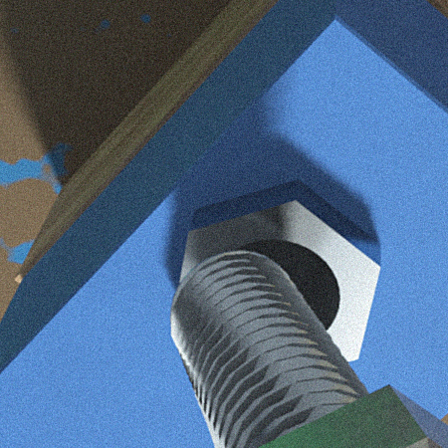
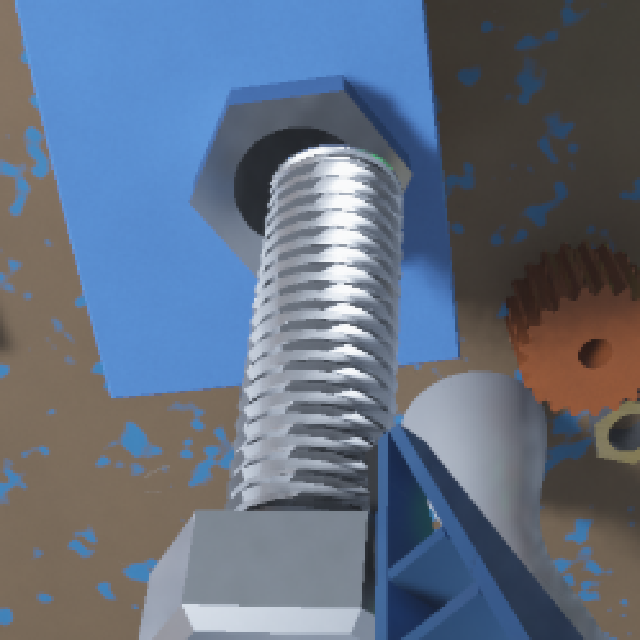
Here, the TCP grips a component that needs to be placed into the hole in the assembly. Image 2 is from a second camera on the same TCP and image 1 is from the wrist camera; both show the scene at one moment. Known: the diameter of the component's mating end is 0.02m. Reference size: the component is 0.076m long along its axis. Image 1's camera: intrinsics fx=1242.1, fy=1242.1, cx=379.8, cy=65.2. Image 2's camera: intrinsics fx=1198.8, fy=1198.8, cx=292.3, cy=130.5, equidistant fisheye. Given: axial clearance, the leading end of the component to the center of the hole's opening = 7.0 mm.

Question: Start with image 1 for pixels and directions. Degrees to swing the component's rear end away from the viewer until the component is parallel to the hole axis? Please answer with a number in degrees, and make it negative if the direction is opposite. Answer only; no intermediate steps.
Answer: +13
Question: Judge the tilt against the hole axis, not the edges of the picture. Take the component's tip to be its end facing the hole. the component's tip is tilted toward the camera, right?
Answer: no
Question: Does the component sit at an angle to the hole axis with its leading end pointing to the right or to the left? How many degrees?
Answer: 16° left
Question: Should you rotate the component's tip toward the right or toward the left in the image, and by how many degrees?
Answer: Toward the right, 16°
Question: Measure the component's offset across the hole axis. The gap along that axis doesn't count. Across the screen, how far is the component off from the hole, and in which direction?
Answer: 6.1 mm to the left
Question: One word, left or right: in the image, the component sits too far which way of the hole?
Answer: left
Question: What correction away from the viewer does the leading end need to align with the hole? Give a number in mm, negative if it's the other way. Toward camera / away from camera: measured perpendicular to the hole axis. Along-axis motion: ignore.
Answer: +1.1
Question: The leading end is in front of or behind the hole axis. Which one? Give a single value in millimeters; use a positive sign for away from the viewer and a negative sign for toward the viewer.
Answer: -1.1
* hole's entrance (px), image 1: [275, 296]
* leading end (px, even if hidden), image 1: [232, 309]
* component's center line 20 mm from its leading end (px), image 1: [262, 366]
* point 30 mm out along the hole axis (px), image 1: [257, 418]
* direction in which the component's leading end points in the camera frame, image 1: [-0.32, -0.21, 0.93]
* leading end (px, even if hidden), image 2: [337, 190]
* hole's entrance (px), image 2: [300, 188]
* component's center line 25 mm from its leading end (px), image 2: [325, 321]
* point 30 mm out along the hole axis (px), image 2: [300, 284]
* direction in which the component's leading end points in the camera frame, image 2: [0.09, -0.67, 0.74]
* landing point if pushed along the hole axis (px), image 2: [335, 170]
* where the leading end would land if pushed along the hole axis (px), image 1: [237, 284]
